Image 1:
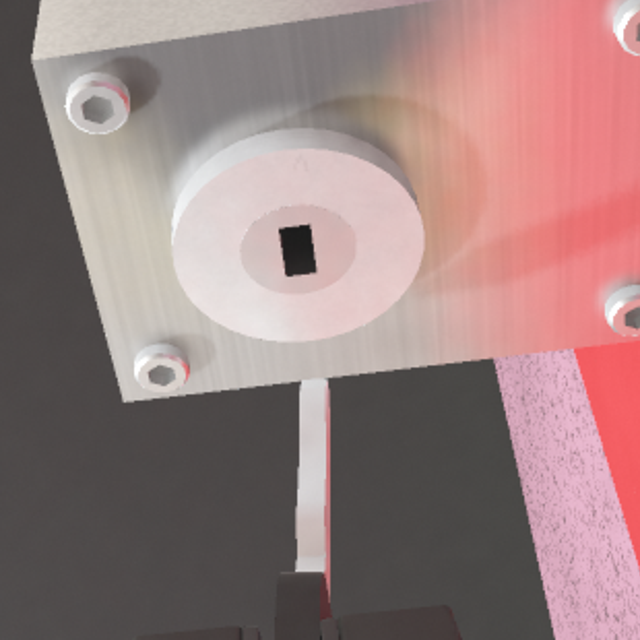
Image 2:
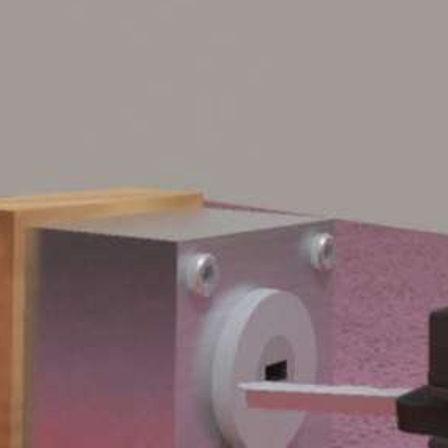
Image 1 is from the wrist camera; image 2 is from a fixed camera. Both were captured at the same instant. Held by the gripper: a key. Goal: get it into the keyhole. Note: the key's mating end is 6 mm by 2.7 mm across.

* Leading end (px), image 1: [315, 385]
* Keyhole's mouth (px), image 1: [297, 250]
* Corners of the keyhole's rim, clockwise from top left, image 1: [278, 228], [310, 223], [317, 272], [285, 276]
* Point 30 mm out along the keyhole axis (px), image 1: [327, 478]
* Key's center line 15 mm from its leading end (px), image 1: [313, 496]
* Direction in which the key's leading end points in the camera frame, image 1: [0.11, -0.59, 0.80]
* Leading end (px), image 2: [240, 393]
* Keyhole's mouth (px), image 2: [275, 372]
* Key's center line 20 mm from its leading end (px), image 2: [359, 399]
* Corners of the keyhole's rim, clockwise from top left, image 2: [265, 365], [286, 358], [286, 379], [264, 386]
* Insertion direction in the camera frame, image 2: [-0.81, 0.00, 0.59]
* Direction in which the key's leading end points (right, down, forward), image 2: [-0.81, 0.10, 0.58]
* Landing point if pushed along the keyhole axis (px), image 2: [219, 389]
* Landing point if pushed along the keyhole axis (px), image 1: [312, 360]
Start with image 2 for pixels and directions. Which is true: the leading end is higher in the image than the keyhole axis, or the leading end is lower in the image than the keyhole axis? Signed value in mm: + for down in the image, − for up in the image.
4.0
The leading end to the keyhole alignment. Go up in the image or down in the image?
Up
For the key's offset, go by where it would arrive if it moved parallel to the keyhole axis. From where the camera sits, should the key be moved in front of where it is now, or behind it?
behind
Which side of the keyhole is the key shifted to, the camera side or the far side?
The camera side, 15.6 mm.
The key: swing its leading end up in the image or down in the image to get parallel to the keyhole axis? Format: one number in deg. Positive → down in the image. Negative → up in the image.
-6
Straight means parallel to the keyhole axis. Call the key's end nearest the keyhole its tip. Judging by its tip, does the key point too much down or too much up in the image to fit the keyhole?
down
